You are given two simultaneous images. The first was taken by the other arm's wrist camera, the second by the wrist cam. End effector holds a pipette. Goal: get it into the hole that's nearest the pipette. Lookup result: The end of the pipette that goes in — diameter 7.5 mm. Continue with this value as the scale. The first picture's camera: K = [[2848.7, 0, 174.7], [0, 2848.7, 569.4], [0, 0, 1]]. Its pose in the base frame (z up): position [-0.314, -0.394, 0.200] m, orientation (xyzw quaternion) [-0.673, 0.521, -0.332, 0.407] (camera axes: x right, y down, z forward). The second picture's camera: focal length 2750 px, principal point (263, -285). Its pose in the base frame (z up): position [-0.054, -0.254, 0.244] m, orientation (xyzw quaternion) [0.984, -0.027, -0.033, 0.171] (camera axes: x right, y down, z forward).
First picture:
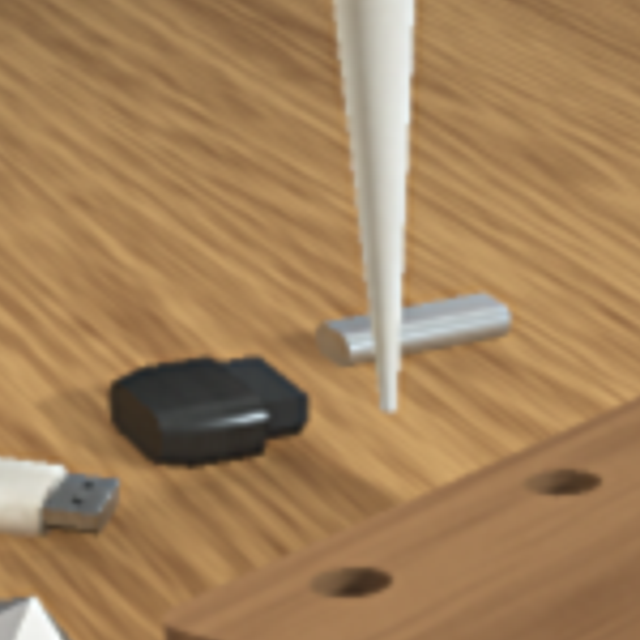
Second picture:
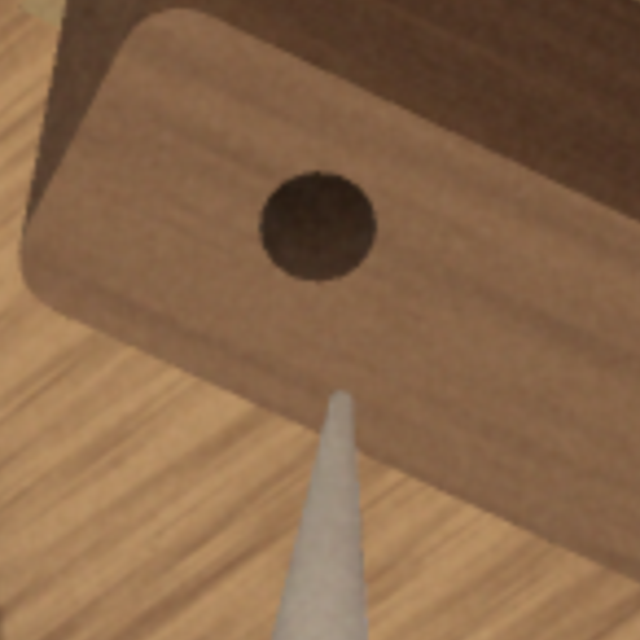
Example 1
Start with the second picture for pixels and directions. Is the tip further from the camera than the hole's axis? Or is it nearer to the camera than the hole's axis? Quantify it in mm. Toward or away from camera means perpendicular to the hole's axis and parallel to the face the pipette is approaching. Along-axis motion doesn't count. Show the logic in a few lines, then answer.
The second picture: tip at (341, 401), hole at (318, 227)
The first picture: tip at (388, 408), hole at (350, 582)
Let g be the gap along the axis, d the offset away from the second picture's camera, and s the offset to the right in the second picture
s ≈ 0.6 mm
In the second picture it looks 11.2 mm out along the axis: 0.39 g + 0.92 d = 11.2
In the first picture it looks 16.5 mm out along the axis: 0.93 g - 0.07 d + 0.35 s = 16.5
Solving: g = 17.9 mm, d = 4.6 mm
So: Further, 4.6 mm
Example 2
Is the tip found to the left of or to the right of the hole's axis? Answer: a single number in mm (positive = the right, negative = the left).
0.6
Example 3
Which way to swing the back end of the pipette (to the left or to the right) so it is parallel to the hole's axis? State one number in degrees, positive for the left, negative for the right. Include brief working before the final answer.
Tip at (341, 401)
20 mm back along its center line: (326, 572)
If it were straight, that would be at (354, 559)
The difference has a component of 29.4 px to the left
At about 17.27 px/mm, that's 29.4 / 17.27 = 1.7 mm
Its back end leans asin(1.7 / 20) = 5° that way, so its tip points to the right
So: -5
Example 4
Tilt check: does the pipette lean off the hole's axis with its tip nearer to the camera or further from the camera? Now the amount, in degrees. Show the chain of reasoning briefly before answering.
If it were straight, the pipette would be seen about 26° from end-on
It's seen about 29° from end-on
Its back end leans 29 - 26 = 3° further from the camera, so its tip points nearer to the camera
So: Nearer, 3 degrees
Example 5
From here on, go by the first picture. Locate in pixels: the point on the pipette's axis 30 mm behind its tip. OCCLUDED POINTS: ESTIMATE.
(377, 107)
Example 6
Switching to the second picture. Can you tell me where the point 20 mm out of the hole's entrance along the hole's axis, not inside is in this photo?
(327, 350)
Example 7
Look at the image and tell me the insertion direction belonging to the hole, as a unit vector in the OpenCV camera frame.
[-0.01, -0.21, 0.98]
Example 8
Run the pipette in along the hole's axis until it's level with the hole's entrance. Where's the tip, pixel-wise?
(332, 287)
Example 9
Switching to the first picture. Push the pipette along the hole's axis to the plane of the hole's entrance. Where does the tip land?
(398, 580)
